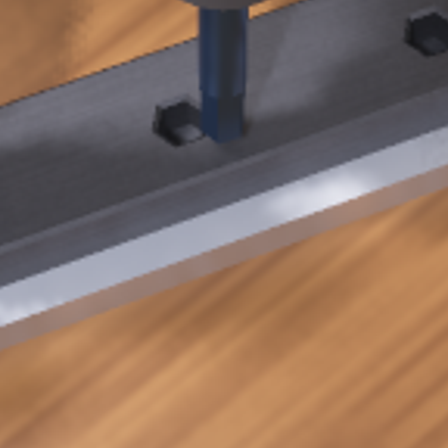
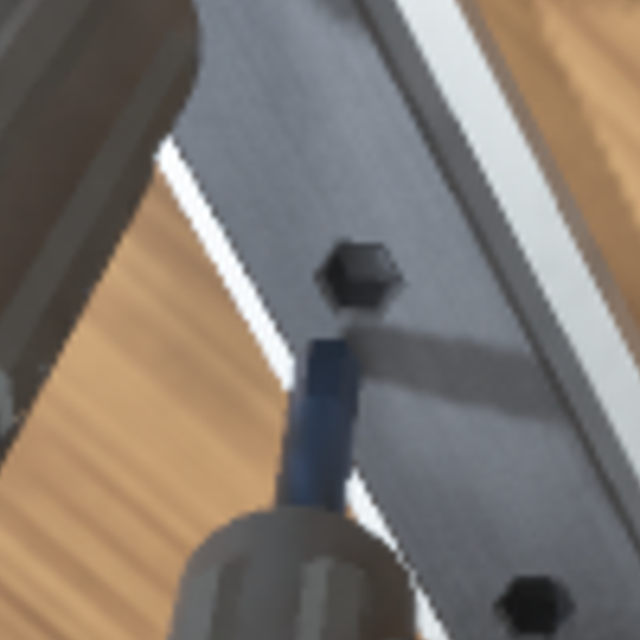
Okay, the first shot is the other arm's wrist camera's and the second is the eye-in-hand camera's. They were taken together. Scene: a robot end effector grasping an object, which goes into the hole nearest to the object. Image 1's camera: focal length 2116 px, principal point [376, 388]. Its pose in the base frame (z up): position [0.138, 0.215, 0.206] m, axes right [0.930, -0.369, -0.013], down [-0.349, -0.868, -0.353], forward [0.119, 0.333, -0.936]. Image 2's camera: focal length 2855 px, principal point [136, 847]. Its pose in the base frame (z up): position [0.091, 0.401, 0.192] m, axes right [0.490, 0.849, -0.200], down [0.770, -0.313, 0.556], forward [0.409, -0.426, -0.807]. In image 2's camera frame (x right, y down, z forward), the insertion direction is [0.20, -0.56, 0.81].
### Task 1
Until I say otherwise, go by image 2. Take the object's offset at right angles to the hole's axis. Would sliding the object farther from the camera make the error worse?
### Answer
Yes
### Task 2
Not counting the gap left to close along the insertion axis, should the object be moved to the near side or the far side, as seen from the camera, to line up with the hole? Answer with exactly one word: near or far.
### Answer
near
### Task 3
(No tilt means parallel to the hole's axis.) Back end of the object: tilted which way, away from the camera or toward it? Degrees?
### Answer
Away from the camera, 2.4°
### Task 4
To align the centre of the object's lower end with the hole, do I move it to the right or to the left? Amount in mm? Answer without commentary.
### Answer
Right, 0.2 mm
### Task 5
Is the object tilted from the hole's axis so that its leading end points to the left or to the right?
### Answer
Left
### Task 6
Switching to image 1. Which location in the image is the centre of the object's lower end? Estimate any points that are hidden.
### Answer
[222, 126]
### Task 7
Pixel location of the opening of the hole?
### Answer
[180, 120]
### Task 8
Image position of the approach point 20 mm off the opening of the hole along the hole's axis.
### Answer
[162, 34]
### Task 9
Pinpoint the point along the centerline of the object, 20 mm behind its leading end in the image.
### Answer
[222, 26]
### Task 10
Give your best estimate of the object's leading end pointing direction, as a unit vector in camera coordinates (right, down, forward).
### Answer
[-0.07, 0.42, 0.90]
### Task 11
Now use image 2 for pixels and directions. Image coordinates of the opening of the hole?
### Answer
[359, 280]
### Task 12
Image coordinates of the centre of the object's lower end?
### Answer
[328, 363]
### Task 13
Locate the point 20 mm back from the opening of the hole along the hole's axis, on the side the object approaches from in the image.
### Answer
[321, 390]
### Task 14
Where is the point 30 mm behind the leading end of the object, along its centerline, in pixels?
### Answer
[301, 570]
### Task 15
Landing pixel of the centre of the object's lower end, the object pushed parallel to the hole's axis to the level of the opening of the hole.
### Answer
[334, 345]
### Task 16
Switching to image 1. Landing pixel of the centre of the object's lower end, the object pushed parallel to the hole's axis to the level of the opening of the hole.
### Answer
[224, 139]
